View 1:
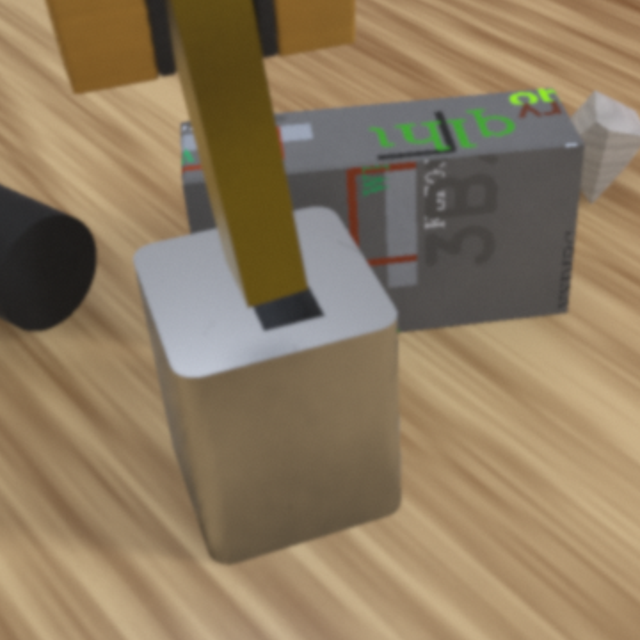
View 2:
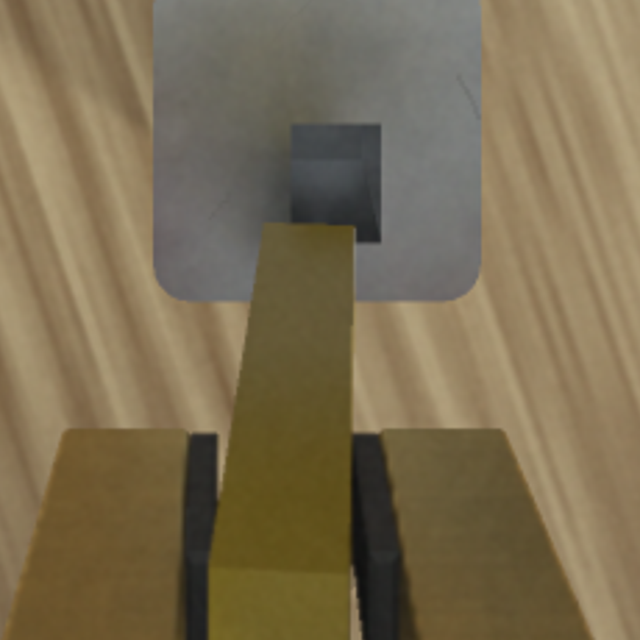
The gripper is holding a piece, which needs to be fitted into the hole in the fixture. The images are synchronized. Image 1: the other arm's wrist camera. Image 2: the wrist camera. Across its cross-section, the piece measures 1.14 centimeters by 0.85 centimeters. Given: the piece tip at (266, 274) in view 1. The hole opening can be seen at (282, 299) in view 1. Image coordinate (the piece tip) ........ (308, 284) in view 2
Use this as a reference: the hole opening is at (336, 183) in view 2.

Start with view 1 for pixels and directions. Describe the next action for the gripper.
Swing the piece's tail end 5° right, pivoting on its leading end. Shift the piece 2 mm right and 7 mm away from the camera. Then slide it straight in.
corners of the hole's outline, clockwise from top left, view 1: (241, 283), (300, 269), (325, 315), (264, 331)
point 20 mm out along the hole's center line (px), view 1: (270, 183)
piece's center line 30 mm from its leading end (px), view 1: (221, 77)
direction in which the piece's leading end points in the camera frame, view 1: [0.09, 0.74, 0.67]
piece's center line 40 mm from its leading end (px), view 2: (289, 531)
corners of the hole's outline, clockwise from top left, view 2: (290, 123), (381, 123), (381, 243), (290, 243)
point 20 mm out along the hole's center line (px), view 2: (351, 267)
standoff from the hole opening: 10 mm
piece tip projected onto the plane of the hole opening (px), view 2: (303, 242)
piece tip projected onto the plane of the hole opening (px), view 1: (272, 329)

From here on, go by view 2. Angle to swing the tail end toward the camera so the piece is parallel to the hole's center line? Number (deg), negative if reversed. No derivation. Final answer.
-1
